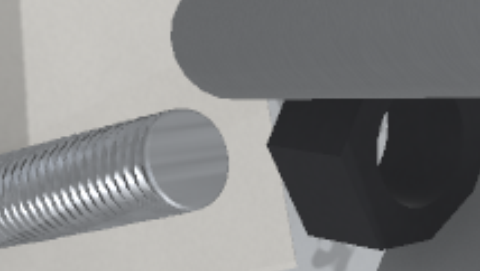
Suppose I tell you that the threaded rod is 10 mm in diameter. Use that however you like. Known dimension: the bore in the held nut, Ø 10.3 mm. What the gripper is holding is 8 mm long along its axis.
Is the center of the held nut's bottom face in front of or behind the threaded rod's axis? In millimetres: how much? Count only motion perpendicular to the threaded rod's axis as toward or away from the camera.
In front, 2 mm
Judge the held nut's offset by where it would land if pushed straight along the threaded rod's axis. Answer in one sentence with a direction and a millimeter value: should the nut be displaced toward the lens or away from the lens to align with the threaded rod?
It should be displaced 2 mm away from the lens.
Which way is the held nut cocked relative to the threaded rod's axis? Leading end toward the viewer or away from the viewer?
Toward
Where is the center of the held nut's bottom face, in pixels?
[345, 132]
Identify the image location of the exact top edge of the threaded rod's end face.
[177, 108]
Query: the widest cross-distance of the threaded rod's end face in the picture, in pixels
103 px
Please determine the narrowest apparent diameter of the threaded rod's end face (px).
82 px
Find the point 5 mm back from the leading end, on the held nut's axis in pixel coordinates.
[389, 139]
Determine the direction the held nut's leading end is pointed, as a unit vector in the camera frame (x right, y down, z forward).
[-0.75, -0.11, 0.65]
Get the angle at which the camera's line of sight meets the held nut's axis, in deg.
46°
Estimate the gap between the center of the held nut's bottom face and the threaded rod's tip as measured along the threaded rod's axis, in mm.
23 mm
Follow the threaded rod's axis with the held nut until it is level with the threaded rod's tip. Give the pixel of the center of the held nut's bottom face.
[178, 169]
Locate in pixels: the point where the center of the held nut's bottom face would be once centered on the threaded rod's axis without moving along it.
[356, 120]
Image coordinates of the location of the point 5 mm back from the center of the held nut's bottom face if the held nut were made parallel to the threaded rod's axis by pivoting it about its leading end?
[386, 123]
